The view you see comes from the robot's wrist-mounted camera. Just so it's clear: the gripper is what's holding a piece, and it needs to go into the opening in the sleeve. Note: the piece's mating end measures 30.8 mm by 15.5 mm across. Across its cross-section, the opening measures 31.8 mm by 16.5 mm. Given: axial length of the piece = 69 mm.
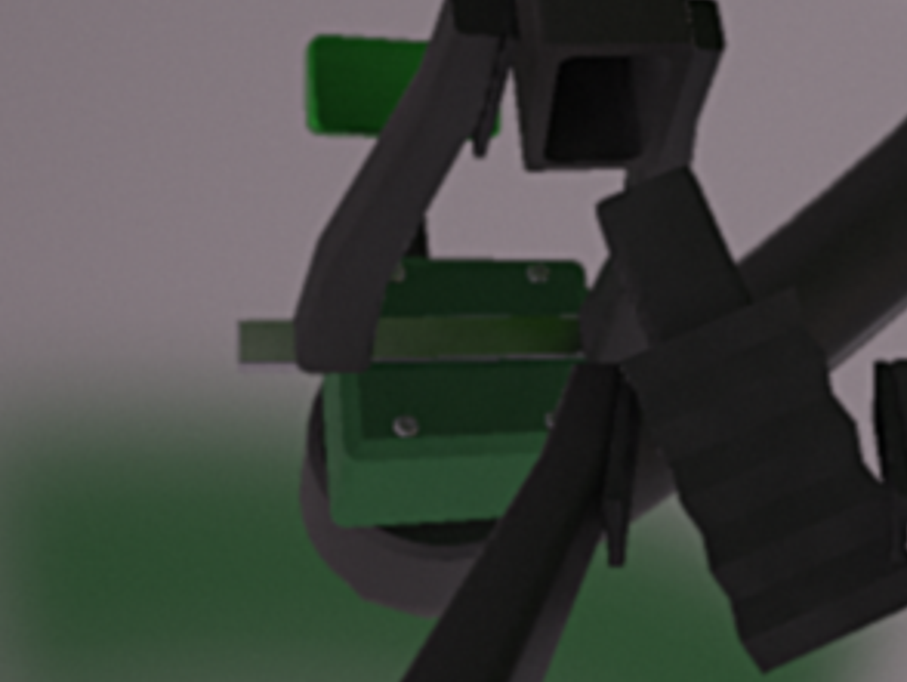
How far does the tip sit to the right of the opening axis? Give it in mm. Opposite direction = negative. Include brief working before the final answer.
Tip at [645, 207], opening at [604, 112]
Gap along the axis ≈ 15.1 mm
Pushed straight in, it lands at [633, 119]
Its miss has a component of 27.7 px right
Scale that way ≈ 6.54 px/mm
Offset = 27.7 / 6.54 = 4.2 mm
=> +4.2
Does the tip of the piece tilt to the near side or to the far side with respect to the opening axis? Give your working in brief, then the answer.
If it were straight, the piece would be seen about 64° from end-on
It's seen about 76° from end-on
Its back end leans 76 - 64 = 12° to the far side, so its tip points to the near side
=> Near side
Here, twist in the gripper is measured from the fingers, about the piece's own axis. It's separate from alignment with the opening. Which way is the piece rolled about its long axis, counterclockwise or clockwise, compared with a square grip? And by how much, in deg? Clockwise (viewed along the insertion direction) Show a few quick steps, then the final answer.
Across its tip, its midline runs from [600, 226] to [690, 188]
Square in the fingers, that would run from [601, 226] to [690, 188]
So it's rolled about 2° clockwise
=> Clockwise, 2°
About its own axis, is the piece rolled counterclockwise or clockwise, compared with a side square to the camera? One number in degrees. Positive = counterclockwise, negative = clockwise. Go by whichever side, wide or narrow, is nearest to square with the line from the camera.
-3
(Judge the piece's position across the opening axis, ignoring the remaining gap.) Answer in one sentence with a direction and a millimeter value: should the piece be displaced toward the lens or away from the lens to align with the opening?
It should be displaced 3.4 mm toward the lens.
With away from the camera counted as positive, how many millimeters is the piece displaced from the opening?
3.4 mm
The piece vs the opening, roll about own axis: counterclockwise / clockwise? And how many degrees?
Counterclockwise, 14°
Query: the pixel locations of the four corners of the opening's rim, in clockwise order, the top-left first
[559, 55], [674, 54], [642, 160], [541, 163]
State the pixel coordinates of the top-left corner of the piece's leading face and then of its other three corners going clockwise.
[593, 202], [689, 162], [691, 211], [607, 247]
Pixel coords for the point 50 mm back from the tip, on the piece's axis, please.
[779, 509]
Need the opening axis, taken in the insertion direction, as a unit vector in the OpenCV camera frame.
[-0.16, -0.94, 0.31]
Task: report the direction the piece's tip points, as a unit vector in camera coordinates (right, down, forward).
[-0.41, -0.91, 0.09]
